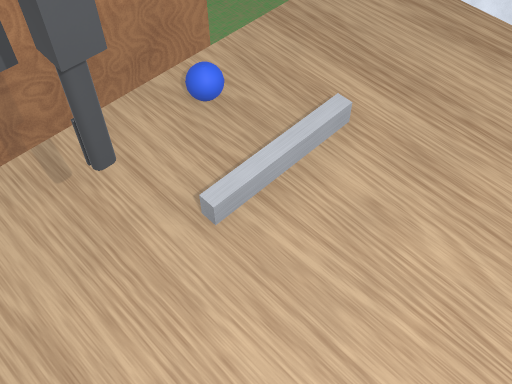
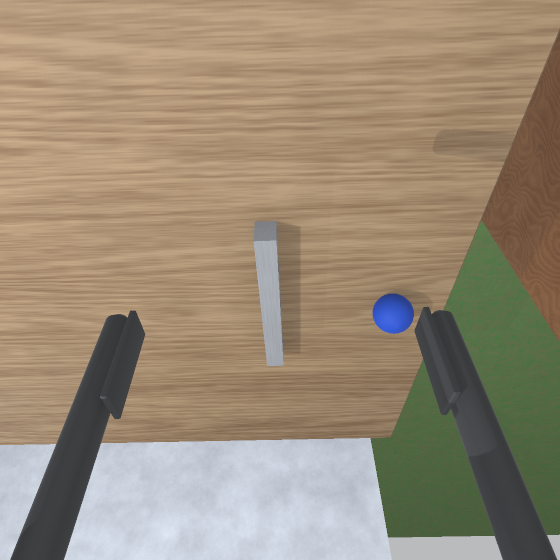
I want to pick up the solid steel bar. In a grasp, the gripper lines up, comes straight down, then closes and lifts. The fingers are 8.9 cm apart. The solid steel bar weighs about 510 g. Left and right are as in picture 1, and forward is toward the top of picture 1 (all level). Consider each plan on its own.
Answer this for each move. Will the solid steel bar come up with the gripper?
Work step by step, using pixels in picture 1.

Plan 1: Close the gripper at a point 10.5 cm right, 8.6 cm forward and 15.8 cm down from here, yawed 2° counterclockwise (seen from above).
Open fingertips: [220, 147] and [296, 206]
Their height above the table: 0.7 cm
Way in: clear.
The fingers overlap it by 1.7 cm from their tips.
Width at the pads: 1.6 cm
Once gripped, the pads press on it head-on.
Weight: about 510 g
Center of mass: [280, 155], 2.7 cm horizontally from the middle of where it's gripped
The pads can hold that.
Answer: Yes

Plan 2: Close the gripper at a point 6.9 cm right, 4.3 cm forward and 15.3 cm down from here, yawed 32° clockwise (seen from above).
Open fingertips: [203, 171] and [219, 263]
Their height above the table: 1.2 cm
Way in: clear.
The fingers overlap it by 1.2 cm from their tips.
They meet a corner or a slope.
That's too steep for friction to hold.
Answer: No

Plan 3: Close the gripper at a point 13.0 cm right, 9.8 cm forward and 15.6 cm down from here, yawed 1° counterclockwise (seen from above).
Open fingertips: [249, 135] and [326, 193]
Their height above the table: 0.9 cm
Way in: clear.
The fingers overlap it by 1.5 cm from their tips.
Width at the pads: 1.6 cm
Once gripped, the pads press on it head-on.
Weight: about 510 g
Center of mass: [280, 155], 0.1 cm horizontally from the middle of where it's gripped
The pads can hold that.
Answer: Yes

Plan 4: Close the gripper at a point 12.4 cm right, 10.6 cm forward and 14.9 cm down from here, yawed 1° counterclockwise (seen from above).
Open fingertips: [243, 123] and [319, 180]
Their height above the table: 1.6 cm
Way in: clear.
The fingers overlap it by 0.7 cm from their tips.
Width at the pads: 1.6 cm
Once gripped, the pads press on it head-on.
Weight: about 510 g
Center of mass: [280, 155], 0.0 cm horizontally from the middle of where it's gripped
The pads can hold that.
Answer: Yes

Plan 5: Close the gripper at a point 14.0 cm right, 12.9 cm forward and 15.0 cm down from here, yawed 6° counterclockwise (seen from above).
Open fingertips: [258, 107] and [339, 157]
Their height above the table: 1.5 cm
Way in: clear.
The fingers overlap it by 0.9 cm from their tips.
Width at the pads: 1.6 cm
Once gripped, the pads press on it head-on.
Weight: about 510 g
Center of mass: [280, 155], 2.8 cm horizontally from the middle of where it's gripped
The pads can hold that.
Answer: Yes

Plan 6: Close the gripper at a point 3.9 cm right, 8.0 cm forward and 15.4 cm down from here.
Open fingertips: [143, 149] and [210, 211]
Their height above the table: 1.1 cm
Way in: a finger hits the solid steel bar at [208, 203].
Answer: No

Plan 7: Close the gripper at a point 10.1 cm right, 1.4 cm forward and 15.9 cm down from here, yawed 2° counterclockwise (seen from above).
Open fingertips: [212, 216] and [295, 288]
Their height above the table: 0.6 cm
Way in: a finger hits the solid steel bar at [215, 198].
Answer: No
